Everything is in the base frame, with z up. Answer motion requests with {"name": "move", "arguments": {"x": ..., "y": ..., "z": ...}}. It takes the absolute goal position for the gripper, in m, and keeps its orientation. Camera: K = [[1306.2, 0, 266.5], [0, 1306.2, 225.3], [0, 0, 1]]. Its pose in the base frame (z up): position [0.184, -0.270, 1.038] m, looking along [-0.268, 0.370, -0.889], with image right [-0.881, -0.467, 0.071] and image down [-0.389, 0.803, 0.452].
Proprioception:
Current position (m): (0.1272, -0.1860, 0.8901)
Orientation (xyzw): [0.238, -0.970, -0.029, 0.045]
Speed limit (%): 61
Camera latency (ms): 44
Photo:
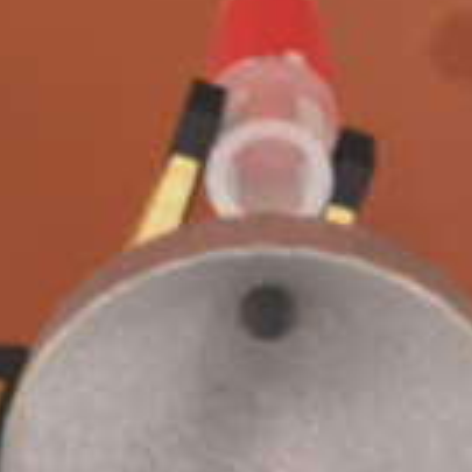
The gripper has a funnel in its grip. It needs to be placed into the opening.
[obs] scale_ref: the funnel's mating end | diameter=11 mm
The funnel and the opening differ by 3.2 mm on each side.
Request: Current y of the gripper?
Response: -0.1860 m

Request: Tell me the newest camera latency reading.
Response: 44 ms

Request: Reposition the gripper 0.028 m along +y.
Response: {"name": "move", "arguments": {"x": 0.1272, "y": -0.1580, "z": 0.8901}}

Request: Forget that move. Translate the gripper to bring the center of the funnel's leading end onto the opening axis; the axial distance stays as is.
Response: {"name": "move", "arguments": {"x": 0.1272, "y": -0.1860, "z": 0.8901}}
